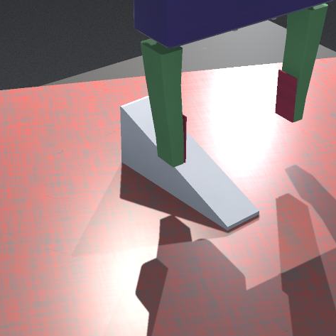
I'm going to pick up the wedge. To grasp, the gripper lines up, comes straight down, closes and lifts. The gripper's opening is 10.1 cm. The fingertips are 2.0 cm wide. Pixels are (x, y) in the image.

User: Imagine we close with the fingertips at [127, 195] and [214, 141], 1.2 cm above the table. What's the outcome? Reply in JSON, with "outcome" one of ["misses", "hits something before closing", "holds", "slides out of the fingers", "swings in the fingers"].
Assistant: {"outcome": "holds"}
